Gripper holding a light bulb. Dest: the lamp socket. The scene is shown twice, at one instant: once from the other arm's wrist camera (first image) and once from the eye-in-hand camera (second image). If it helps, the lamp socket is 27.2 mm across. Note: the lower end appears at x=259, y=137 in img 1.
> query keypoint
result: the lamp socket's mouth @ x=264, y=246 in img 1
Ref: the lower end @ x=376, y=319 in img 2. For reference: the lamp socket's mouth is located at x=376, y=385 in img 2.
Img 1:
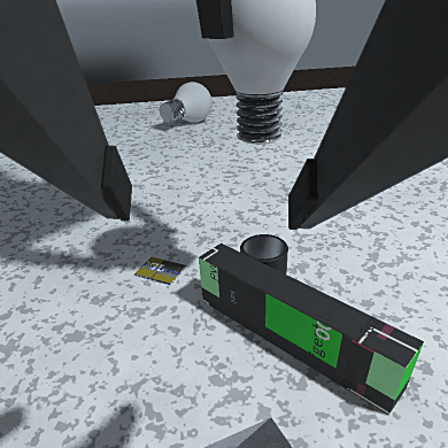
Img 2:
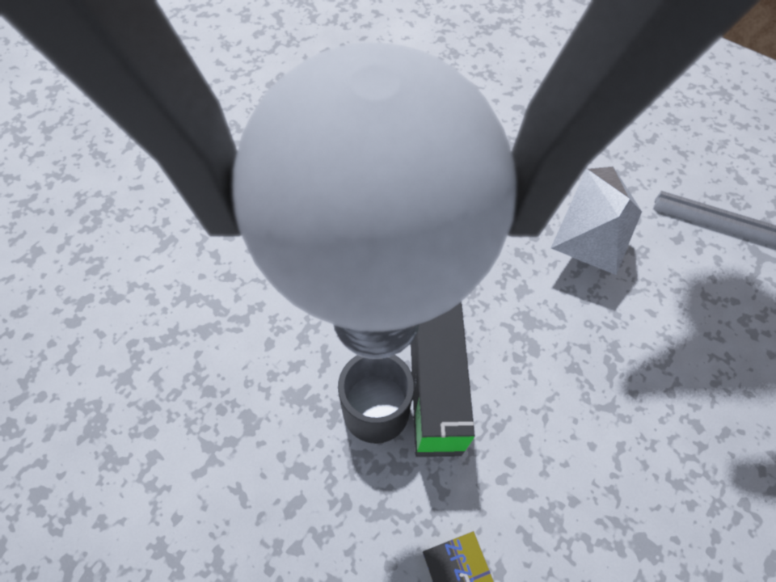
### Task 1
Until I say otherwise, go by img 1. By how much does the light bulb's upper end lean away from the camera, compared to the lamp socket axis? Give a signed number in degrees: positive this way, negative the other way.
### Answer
0
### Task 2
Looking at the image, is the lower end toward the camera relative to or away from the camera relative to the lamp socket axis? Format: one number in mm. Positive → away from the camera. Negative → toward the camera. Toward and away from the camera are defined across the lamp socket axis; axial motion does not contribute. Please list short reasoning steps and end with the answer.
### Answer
Img 1: lower end at x=259, y=137, lamp socket at x=264, y=246
Img 2: lower end at x=376, y=319, lamp socket at x=376, y=385
Let g be the gap along the axis, d the offset away from img 1's camera, and s the offset to the right in img 1
s ≈ -3.8 mm
In img 1 it looks 62.4 mm out along the axis: 0.83 g + 0.56 d = 62.4
In img 2 it looks 19.0 mm out along the axis: 0.32 g - 0.6 d + 0.74 s = 19.0
Solving: g = 73.3 mm, d = 2.8 mm
Answer: 2.8
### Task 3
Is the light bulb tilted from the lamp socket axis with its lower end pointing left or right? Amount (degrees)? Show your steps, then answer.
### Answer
Lower end at x=259, y=137
50 mm back along its center line: x=259, y=35
If it were straight, that would be at x=260, y=35
The difference has a component of 0.8 px left
At about 2.03 px/mm, that's 0.8 / 2.03 = 0.4 mm
Its upper end leans asin(0.4 / 50) = 0° that way
Answer: 0°
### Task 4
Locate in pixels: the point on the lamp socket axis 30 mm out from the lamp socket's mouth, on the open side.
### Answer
x=264, y=207
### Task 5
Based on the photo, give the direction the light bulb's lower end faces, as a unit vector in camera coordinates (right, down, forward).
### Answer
[0.03, 0.79, 0.62]
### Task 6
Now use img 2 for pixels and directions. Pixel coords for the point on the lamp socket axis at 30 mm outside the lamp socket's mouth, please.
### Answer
x=376, y=359
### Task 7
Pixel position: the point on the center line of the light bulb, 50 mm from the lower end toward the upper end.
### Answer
x=375, y=218
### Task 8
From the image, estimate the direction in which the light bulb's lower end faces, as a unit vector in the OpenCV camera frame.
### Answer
[-0.02, 0.46, 0.89]
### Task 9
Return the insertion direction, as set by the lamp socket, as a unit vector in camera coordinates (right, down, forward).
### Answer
[-0.02, 0.47, 0.88]
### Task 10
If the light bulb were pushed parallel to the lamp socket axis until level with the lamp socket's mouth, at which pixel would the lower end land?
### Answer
x=376, y=396
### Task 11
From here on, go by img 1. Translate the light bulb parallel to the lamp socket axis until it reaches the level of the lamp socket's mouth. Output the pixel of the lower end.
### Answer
x=258, y=244
